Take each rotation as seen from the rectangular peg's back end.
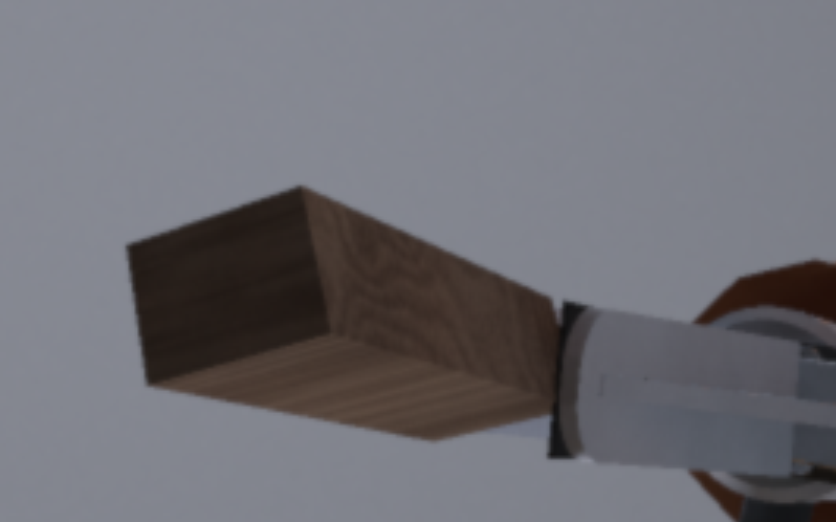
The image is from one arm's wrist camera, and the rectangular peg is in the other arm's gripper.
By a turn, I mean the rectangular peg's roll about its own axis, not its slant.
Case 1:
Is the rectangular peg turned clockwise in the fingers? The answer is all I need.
Yes
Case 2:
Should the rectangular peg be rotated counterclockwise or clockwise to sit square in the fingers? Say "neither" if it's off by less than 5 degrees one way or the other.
Counterclockwise
